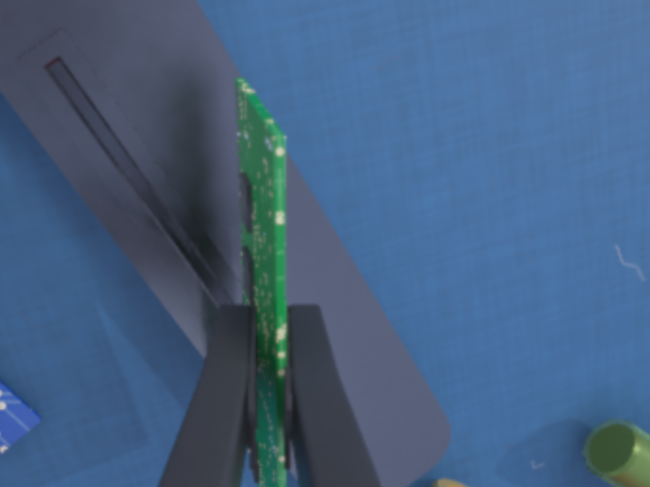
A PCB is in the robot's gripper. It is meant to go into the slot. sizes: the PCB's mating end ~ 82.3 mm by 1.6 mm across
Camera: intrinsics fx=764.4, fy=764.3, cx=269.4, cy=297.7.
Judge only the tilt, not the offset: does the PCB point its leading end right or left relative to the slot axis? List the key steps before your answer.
Leading end at [245, 284]
30 mm back along its center line: [273, 364]
If it were straight, that would be at [288, 340]
The difference has a component of 14.4 px left
At about 5.78 px/mm, that's 14.4 / 5.78 = 2.5 mm
Its rear end leans asin(2.5 / 30) = 5° that way, so its leading end points right
Answer: Right

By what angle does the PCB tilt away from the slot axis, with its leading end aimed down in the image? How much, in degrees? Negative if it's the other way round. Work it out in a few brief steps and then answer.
Leading end at [245, 284]
30 mm back along its center line: [273, 364]
If it were straight, that would be at [288, 340]
The difference has a component of 23.3 px down in the image
At about 5.47 px/mm, that's 23.3 / 5.47 = 4.3 mm
Its rear end leans asin(4.3 / 30) = 8° that way, so its leading end points up in the image
Answer: -8

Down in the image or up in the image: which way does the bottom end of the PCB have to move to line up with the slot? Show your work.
Leading end at [245, 284], slot at [179, 240]
Gap along the axis ≈ 10.7 mm
Pushed straight in, it lands at [233, 268]
Its miss has a component of 32.8 px down in the image
Scale that way ≈ 4.54 px/mm
Offset = 32.8 / 4.54 = 7.2 mm
Answer: Up

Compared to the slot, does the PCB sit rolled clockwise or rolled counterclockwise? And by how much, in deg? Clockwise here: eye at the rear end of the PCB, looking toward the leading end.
Clockwise, 29 degrees

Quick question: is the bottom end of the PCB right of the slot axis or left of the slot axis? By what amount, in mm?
Right, 11.4 mm

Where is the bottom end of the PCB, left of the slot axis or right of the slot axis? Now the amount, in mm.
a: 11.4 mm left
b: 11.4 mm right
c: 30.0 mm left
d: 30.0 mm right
b

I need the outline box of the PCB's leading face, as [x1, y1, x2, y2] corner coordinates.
[234, 87, 253, 438]

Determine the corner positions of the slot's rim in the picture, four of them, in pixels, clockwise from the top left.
[51, 73], [62, 65], [282, 374], [273, 380]

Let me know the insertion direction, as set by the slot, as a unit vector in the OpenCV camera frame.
[-0.27, -0.33, 0.91]
